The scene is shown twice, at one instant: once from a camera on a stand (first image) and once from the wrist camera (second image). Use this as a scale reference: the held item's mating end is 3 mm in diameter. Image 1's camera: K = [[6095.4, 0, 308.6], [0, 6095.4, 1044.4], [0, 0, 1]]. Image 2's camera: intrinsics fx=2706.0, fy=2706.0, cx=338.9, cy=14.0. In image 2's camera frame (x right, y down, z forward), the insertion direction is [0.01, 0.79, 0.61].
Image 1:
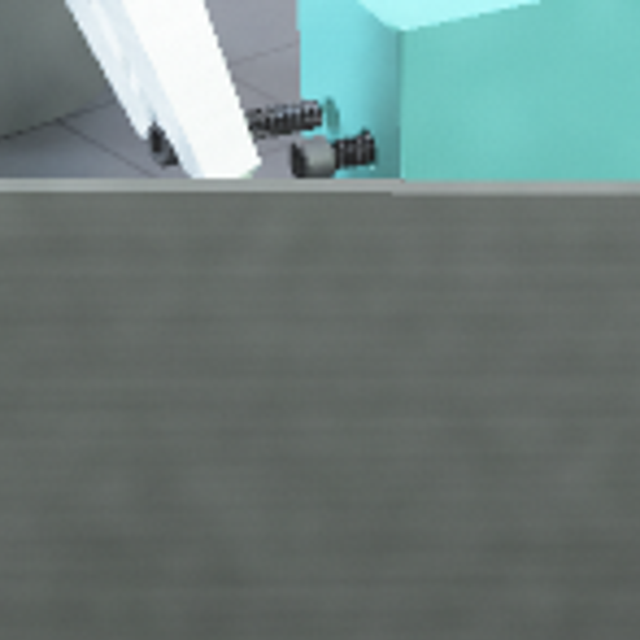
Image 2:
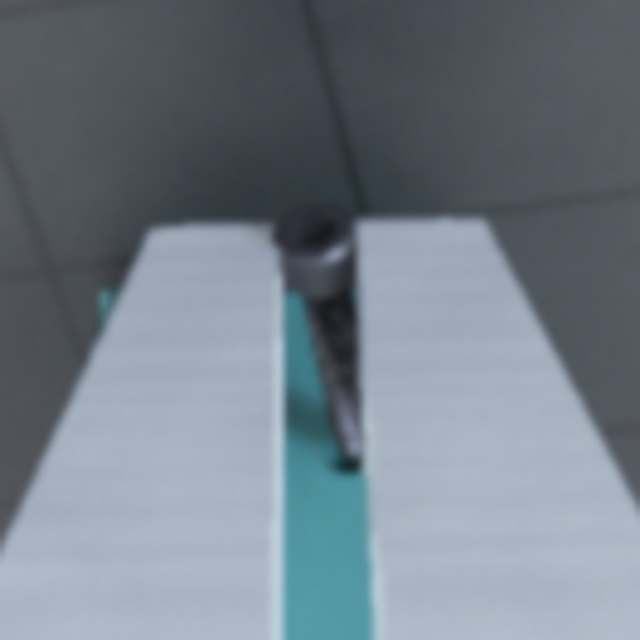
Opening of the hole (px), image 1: (331, 117)
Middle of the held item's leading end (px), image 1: (315, 113)
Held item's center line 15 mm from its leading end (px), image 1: (184, 138)
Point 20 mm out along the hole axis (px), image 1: (144, 158)
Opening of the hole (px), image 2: (349, 449)
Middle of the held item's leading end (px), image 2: (359, 438)
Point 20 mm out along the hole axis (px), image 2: (344, 194)
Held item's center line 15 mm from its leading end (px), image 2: (321, 267)
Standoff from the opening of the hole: 1.4 mm
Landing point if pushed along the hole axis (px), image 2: (359, 454)
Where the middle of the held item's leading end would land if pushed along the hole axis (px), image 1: (328, 110)
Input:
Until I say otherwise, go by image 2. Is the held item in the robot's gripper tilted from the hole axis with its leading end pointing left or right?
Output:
Right
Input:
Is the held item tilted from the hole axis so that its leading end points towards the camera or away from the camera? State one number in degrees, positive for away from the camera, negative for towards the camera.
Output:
+5.0
